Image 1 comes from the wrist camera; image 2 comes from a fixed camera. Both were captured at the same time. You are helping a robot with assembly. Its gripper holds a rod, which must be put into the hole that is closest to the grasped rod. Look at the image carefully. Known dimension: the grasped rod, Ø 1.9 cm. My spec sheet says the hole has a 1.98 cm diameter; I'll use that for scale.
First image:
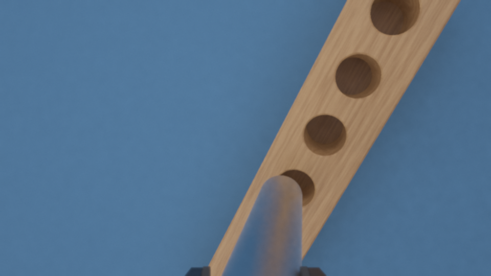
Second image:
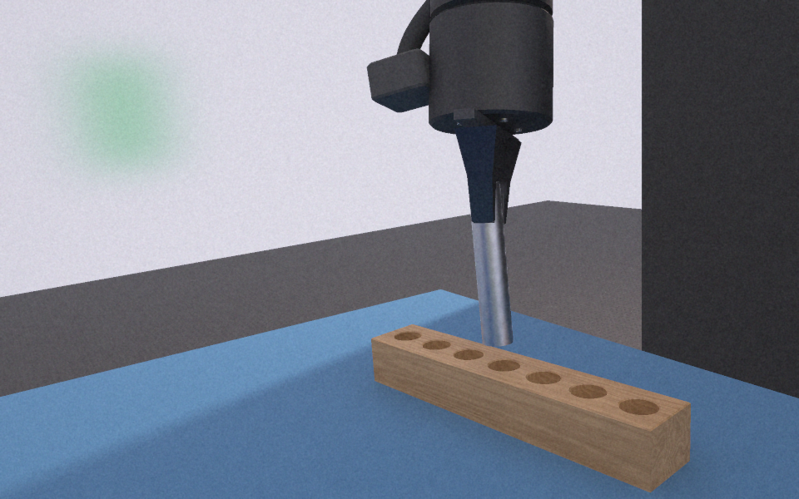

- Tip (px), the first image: x=280, y=196
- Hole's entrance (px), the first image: x=294, y=189
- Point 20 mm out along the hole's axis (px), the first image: x=290, y=204
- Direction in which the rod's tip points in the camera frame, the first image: [0.16, -0.12, 0.98]
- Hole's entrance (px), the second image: x=504, y=364
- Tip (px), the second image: x=497, y=342
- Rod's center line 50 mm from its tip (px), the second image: x=490, y=262
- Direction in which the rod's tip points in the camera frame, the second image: [0.10, 0.99, 0.13]
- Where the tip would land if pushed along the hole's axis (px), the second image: x=499, y=367
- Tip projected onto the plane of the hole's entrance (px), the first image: x=284, y=184
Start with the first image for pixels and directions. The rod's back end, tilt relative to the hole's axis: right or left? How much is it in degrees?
Right, 2°
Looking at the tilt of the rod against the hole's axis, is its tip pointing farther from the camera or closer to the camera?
Farther
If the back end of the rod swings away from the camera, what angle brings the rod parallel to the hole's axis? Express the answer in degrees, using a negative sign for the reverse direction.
4
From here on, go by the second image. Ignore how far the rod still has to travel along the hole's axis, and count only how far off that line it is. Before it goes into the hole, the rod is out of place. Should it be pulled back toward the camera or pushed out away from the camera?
Pushed out
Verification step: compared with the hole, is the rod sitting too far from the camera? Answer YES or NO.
NO
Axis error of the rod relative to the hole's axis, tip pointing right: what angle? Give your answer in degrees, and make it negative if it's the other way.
2
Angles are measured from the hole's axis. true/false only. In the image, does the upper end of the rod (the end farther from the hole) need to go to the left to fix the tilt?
false
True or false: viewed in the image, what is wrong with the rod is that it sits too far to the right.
False
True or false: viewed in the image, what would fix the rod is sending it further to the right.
True
